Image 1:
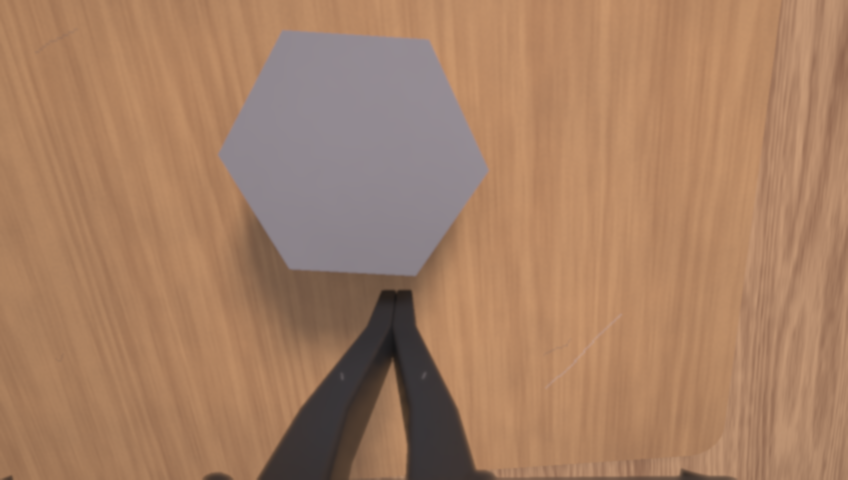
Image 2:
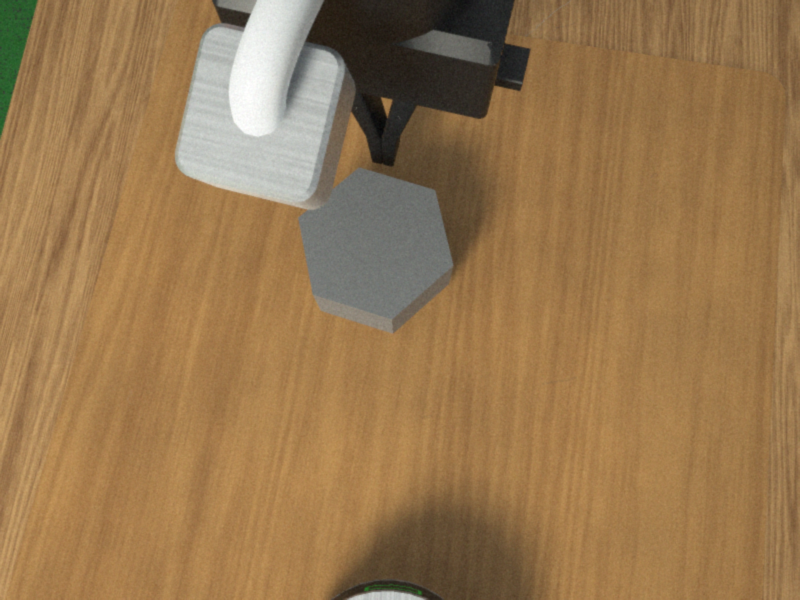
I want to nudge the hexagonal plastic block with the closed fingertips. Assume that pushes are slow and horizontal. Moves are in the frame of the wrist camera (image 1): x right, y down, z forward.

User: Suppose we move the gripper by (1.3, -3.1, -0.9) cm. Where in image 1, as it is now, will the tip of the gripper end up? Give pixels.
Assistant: (432, 220)

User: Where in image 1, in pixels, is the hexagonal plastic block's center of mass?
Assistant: (362, 156)

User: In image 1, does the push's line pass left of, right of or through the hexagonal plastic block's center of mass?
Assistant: Right of it

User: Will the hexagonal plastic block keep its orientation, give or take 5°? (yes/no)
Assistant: no
